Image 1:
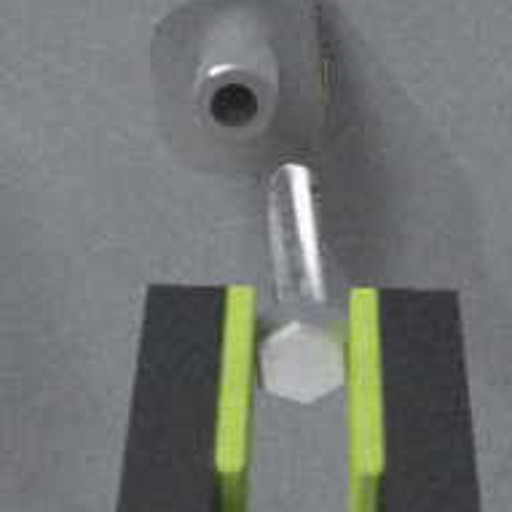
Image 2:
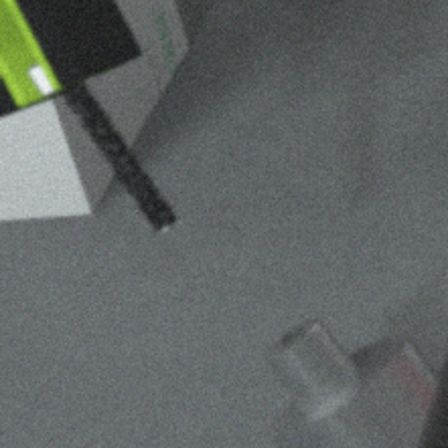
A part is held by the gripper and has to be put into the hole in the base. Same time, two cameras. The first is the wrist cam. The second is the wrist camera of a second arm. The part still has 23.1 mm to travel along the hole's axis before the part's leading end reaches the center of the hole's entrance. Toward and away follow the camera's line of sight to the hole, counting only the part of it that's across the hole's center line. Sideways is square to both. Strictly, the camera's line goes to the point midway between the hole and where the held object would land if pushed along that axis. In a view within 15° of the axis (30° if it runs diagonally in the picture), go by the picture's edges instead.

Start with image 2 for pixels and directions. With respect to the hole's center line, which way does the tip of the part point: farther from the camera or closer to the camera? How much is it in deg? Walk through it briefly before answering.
If it were straight, the part would be seen about 83° from end-on
It's seen about 88° from end-on
Its back end leans 88 - 83 = 5° farther from the camera, so its tip points closer to the camera
=> 5° closer
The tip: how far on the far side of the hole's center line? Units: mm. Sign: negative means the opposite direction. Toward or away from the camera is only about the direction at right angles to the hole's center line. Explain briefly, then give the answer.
Image 2: tip at (168, 228), hole at (290, 337)
Image 1: tip at (293, 184), hole at (234, 106)
Let g be the gap along the axis, d the offset away from image 2's camera, and s the offset to the right in image 2
s ≈ -4.2 mm
In image 2 it looks 23.8 mm out along the axis: 0.98 g + 0.21 d = 23.8
In image 1 it looks 7.0 mm across the axis (right is positive): 0.93 d - 0.38 s = 7.0
Solving: g = 23.0 mm, d = 5.8 mm
=> 5.8
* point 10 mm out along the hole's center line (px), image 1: (229, 139)
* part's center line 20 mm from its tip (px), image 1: (299, 298)
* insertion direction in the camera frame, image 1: [0.01, -0.53, 0.85]
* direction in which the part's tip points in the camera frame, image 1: [-0.03, -0.61, 0.79]
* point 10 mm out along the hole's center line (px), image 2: (250, 285)
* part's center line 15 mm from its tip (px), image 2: (110, 143)
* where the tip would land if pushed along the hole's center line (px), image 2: (262, 347)
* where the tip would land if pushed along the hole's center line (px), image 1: (296, 102)
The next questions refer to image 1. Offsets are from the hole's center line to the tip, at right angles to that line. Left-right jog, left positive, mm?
7.1 mm
